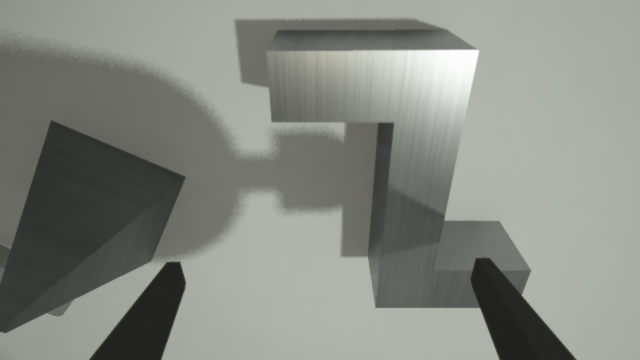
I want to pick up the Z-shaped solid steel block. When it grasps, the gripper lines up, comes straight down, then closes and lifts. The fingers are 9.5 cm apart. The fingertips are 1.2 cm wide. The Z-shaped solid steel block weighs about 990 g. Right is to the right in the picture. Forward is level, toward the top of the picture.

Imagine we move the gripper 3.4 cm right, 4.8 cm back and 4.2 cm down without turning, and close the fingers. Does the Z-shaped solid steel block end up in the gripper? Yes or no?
No
